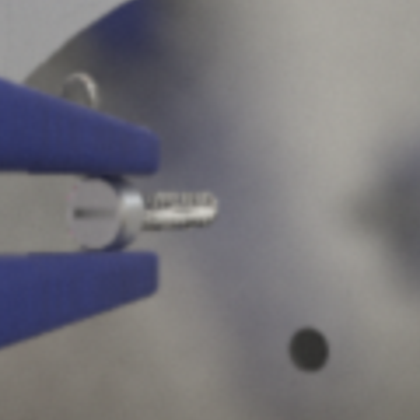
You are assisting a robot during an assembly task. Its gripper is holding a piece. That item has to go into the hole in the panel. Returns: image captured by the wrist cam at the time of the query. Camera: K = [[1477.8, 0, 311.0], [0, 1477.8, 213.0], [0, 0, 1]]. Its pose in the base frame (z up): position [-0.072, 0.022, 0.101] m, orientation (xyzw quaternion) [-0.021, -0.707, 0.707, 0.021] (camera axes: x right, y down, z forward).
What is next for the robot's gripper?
Tilt the piece's tail end 2.9° closer to the camera, pivoting on its tip. Shift the piece 17 mm down in the image and 1 mm closer to the camera. Then guide it straight in.

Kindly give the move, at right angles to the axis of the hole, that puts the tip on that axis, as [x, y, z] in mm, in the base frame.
[-2.7, 1.6, -16.8]

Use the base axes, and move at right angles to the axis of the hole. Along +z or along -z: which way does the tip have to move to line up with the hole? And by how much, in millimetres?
17 mm -z

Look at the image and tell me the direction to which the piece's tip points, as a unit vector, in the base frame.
[-0.55, -0.83, 0.03]
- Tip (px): (203, 209)
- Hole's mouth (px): (308, 350)
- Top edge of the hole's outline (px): (306, 327)
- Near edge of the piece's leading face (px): (218, 207)
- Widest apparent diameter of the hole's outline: 46 px
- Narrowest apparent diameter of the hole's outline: 40 px
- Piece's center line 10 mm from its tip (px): (149, 211)
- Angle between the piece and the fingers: 3.4°
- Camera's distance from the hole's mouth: 17.8 cm
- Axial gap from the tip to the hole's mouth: 19 mm
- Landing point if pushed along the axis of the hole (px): (285, 209)
